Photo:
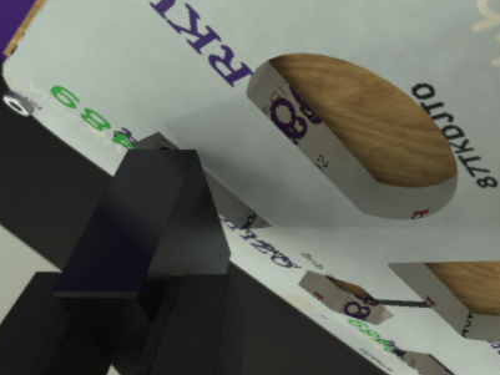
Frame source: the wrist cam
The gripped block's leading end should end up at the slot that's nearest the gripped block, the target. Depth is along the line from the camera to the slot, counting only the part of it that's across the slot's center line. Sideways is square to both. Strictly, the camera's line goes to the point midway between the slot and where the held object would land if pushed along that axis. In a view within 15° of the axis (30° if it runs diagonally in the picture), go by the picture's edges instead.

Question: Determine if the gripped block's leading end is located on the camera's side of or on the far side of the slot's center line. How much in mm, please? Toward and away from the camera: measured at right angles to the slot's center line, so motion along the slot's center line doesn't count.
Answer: 0.4 mm to the camera's side
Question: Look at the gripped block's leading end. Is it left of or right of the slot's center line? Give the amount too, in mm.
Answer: 1.2 mm left
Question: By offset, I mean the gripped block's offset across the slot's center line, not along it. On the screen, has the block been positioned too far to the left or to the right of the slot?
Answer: It has been positioned too far to the left.
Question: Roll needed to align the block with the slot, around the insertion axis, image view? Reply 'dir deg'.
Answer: ccw 36
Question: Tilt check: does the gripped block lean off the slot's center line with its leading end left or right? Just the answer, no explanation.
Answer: left
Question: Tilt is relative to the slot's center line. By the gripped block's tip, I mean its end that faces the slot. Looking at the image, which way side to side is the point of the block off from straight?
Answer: Left
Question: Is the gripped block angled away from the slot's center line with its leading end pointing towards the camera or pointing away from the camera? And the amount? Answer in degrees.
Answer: 25° away
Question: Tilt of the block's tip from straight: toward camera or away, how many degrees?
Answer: Away, 25°
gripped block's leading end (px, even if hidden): (185, 204)
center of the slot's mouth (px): (204, 187)
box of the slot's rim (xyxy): [130, 131, 273, 230]
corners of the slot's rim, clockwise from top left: (130, 144), (158, 131), (273, 226), (240, 230)
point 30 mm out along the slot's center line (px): (124, 311)
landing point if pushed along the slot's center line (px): (199, 183)
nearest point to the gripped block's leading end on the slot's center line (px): (191, 208)
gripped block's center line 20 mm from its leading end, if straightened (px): (131, 287)
